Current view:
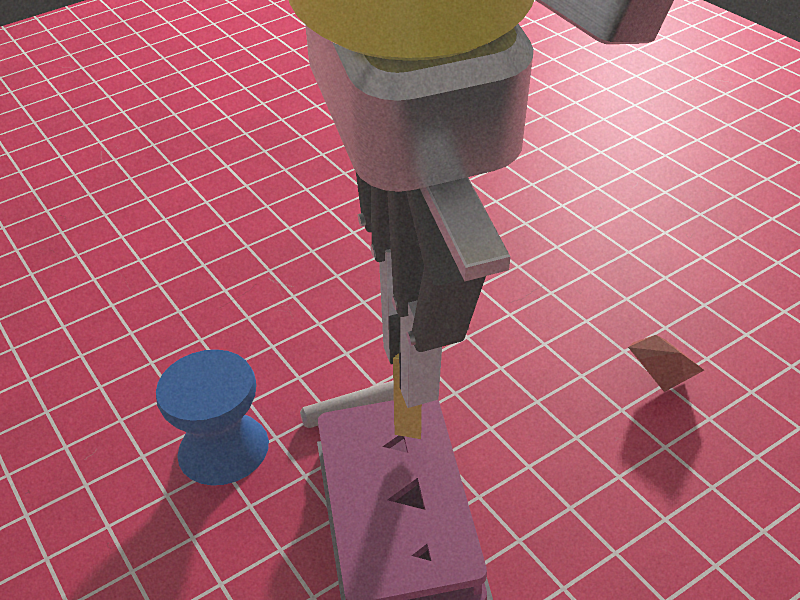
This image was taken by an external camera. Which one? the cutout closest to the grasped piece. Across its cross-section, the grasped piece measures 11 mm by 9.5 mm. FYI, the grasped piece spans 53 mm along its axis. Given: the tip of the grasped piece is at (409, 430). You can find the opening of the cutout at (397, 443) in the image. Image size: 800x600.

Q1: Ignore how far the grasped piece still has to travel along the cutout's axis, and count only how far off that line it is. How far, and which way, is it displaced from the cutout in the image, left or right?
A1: 5.2 mm right
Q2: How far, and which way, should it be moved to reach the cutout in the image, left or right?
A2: 5.2 mm left
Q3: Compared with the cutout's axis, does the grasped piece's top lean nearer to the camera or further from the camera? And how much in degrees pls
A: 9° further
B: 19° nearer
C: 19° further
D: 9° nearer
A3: D
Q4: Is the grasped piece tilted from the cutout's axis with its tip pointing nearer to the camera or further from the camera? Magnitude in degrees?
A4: Further, 9°
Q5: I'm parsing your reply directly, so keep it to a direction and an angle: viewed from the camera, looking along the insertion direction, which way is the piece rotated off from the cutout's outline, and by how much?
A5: counterclockwise 7°
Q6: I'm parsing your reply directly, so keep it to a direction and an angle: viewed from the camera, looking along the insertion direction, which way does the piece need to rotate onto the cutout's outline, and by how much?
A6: clockwise 7°
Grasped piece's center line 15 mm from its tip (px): (409, 410)
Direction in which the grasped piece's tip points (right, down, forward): [0.01, 0.63, 0.77]
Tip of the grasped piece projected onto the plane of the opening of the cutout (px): (410, 441)
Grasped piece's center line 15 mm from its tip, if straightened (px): (407, 405)
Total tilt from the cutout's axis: 10°
